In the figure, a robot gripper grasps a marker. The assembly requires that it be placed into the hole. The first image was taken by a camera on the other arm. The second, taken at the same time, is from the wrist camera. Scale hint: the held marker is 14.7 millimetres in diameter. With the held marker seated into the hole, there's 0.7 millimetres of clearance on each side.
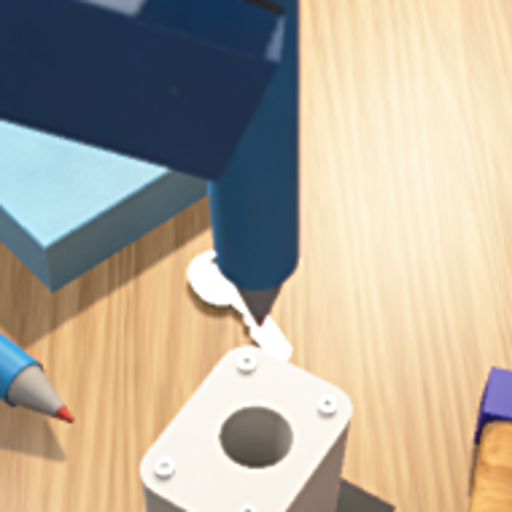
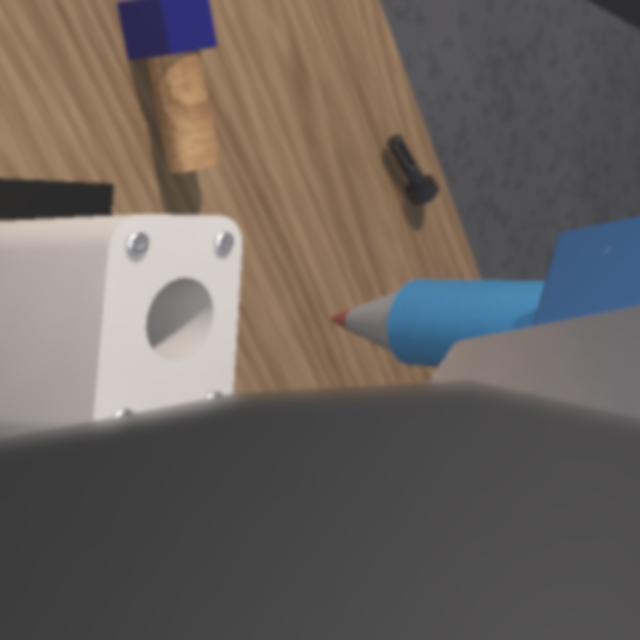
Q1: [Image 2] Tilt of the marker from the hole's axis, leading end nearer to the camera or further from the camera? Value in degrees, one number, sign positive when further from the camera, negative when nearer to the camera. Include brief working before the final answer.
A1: If it were straight, the marker would be seen about 49° from end-on
It's seen about 47° from end-on
Its tail end leans 49 - 47 = 2° nearer to the camera, so its leading end points further from the camera
Answer: 2

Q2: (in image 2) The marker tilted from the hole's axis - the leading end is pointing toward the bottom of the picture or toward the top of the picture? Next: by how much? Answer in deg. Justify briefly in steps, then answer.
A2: Leading end at (334, 318)
30 mm back along its center line: (467, 323)
If it were straight, that would be at (472, 319)
The difference has a component of 4.4 px toward the bottom of the picture
At about 6.01 px/mm, that's 4.4 / 6.01 = 0.7 mm
Its tail end leans asin(0.7 / 30) = 1° that way, so its leading end points toward the top of the picture
Answer: 1 degree up

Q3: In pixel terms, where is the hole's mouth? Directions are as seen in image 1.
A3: (256, 436)

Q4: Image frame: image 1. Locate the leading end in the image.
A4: (259, 325)

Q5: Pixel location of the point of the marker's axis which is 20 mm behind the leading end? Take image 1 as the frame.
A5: (256, 253)

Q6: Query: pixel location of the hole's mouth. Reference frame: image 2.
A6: (181, 318)

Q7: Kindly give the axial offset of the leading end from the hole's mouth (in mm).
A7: 38.5

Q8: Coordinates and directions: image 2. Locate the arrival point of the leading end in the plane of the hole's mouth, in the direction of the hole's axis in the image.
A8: (180, 318)

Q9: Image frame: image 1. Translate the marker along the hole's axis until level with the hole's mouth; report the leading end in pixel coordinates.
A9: (255, 436)
